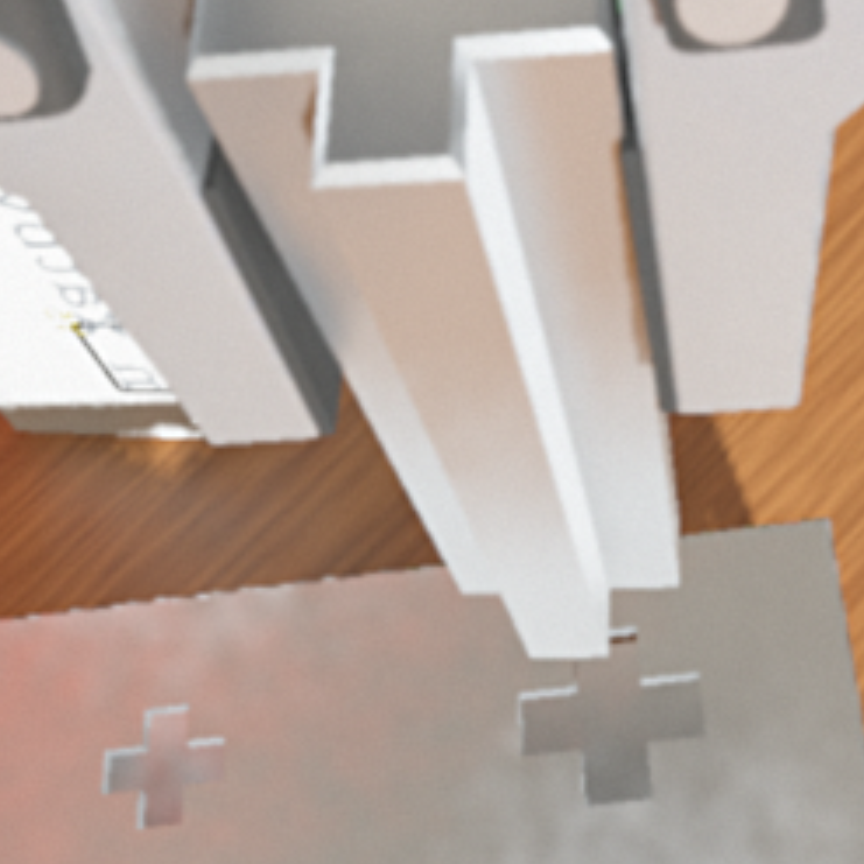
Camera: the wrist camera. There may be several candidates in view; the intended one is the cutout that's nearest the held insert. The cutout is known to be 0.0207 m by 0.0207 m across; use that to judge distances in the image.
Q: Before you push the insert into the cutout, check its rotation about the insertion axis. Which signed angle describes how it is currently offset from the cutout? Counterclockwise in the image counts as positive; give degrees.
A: -5.1°
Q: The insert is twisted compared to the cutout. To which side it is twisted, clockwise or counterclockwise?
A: Clockwise
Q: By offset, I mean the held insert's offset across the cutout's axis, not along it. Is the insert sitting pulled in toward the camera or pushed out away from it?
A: Pushed out away from the camera, 3.6 mm.
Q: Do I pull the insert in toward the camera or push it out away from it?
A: Pull it in toward the camera, 3.6 mm.
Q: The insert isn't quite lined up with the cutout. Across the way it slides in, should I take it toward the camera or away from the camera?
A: toward
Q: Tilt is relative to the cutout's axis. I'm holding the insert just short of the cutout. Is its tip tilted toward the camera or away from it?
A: Away from the camera.
